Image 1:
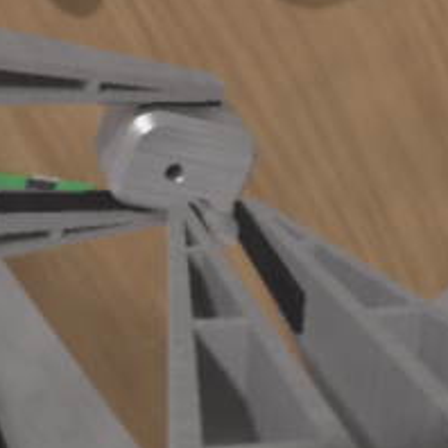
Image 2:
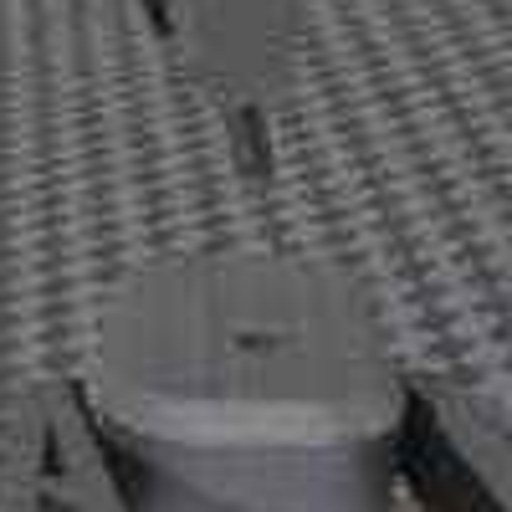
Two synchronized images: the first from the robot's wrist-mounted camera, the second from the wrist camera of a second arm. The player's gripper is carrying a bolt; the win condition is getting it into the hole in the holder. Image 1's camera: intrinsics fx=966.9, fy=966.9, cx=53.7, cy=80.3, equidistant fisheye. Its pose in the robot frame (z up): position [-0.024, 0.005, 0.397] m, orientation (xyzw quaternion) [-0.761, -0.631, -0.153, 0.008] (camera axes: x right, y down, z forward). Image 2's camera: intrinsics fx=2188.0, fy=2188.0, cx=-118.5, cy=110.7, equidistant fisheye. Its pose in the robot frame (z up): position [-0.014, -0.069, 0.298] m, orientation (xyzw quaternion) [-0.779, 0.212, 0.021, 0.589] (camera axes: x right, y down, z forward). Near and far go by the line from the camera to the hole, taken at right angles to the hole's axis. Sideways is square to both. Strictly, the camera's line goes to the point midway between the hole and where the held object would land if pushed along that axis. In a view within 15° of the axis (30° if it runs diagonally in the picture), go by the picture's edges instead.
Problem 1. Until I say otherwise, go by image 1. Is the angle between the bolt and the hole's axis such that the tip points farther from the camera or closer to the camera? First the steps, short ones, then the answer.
Tip at (202, 204)
10 mm back along its center line: (212, 220)
If it were straight, that would be at (219, 234)
The difference has a component of 13.6 px closer to the camera
At about 4.38 px/mm, that's 13.6 / 4.38 = 3.1 mm
Its tail end leans asin(3.1 / 10) = 18° that way, so its tip points farther from the camera
Answer: Farther
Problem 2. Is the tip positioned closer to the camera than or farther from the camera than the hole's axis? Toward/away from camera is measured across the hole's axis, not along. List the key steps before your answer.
Image 1: tip at (202, 204), hole at (175, 172)
Image 2: tip at (256, 174), hole at (259, 337)
Let g be the gap along the axis, d the offset away from image 1's camera, and s the offset to the right in image 1
s ≈ 1.8 mm
In image 1 it looks 7.5 mm out along the axis: 0.58 g + 0.82 d - 0.01 s = 7.5
In image 2 it looks 11.4 mm out along the axis: 0.9 g + 0.34 d + 0.27 s = 11.4
Solving: g = 11.8 mm, d = 0.8 mm
Answer: Farther
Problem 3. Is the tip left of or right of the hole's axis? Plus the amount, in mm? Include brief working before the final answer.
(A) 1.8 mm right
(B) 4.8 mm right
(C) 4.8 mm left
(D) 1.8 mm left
Tip at (202, 204), hole at (175, 172)
Gap along the axis ≈ 11.7 mm
Pushed straight in, it lands at (184, 172)
Its miss has a component of 9.1 px right
Scale that way ≈ 5.14 px/mm
Offset = 9.1 / 5.14 = 1.8 mm
Answer: A
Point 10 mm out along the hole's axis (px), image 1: (189, 200)
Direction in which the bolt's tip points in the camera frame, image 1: [-0.02, -0.17, 0.99]
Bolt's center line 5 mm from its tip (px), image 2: (244, 116)
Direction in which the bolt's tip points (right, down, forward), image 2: [0.26, 0.82, 0.51]
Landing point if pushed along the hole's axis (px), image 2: (249, 325)
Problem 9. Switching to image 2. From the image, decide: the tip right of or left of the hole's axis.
Left
